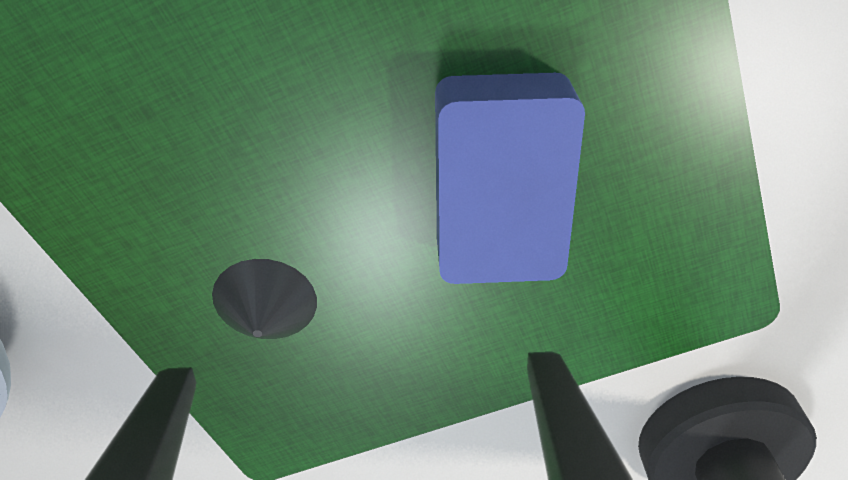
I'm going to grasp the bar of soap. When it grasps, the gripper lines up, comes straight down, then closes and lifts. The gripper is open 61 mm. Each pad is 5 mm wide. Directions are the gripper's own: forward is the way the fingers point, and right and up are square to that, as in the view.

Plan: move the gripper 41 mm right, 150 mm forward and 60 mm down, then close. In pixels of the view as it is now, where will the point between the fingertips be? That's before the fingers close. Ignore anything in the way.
(485, 206)

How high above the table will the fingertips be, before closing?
18 mm

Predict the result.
A finger hits the bar of soap on the way in.

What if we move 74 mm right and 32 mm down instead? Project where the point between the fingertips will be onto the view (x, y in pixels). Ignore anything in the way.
(724, 462)

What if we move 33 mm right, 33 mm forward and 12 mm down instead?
(514, 299)

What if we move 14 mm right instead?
(440, 364)

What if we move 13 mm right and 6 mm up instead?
(431, 341)

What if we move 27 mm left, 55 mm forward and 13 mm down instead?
(267, 255)

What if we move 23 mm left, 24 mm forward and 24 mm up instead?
(236, 193)

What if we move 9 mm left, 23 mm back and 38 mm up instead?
(263, 283)
